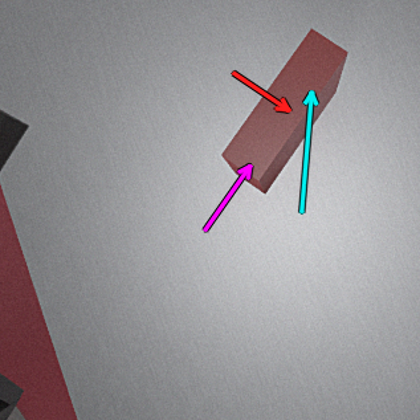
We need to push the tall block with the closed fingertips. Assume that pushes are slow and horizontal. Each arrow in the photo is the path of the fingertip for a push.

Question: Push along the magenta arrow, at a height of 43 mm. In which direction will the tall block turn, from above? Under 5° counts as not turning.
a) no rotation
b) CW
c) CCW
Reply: a
